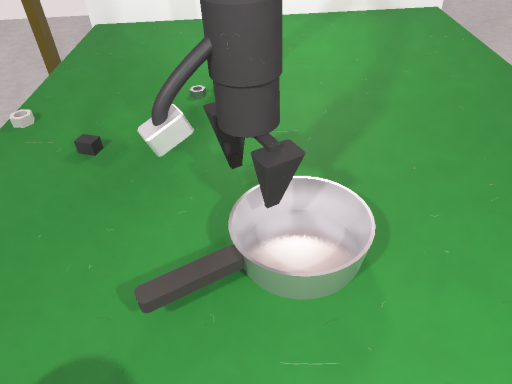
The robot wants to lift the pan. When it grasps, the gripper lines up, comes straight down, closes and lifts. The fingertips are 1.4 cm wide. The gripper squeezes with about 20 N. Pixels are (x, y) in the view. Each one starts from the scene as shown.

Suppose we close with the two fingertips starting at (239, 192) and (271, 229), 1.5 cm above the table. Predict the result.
It swings in the fingers, since they grip too far from its center of mass.

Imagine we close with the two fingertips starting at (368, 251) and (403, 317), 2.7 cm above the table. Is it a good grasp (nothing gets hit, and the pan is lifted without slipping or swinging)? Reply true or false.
false
